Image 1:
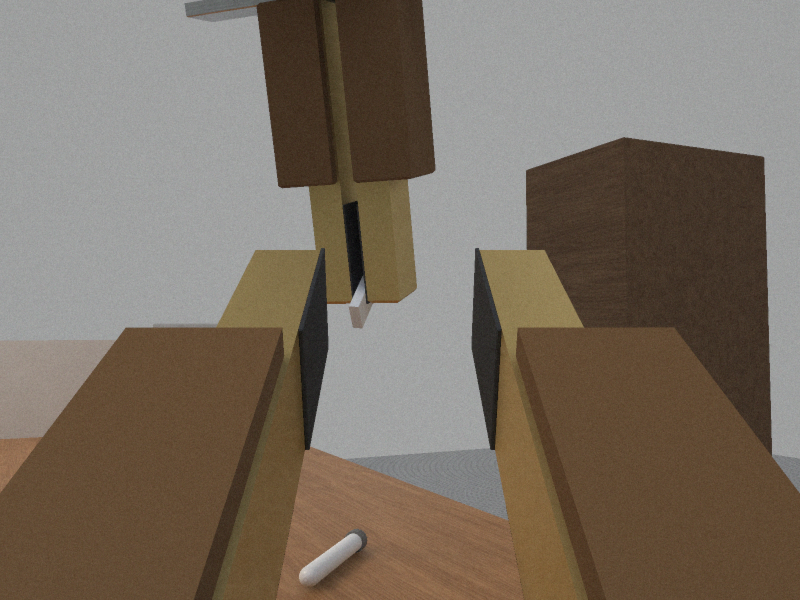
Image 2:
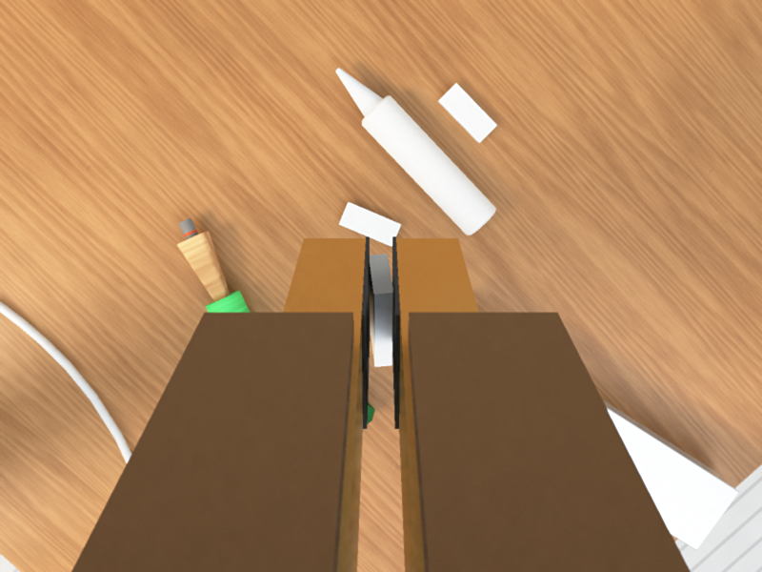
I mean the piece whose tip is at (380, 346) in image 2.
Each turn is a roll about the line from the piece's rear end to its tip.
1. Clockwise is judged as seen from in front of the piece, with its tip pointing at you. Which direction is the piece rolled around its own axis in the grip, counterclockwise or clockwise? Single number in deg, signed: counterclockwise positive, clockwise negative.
-6
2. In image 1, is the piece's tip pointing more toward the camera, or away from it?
Toward
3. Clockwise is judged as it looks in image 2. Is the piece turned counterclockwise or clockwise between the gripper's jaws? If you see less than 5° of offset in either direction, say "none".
Counterclockwise
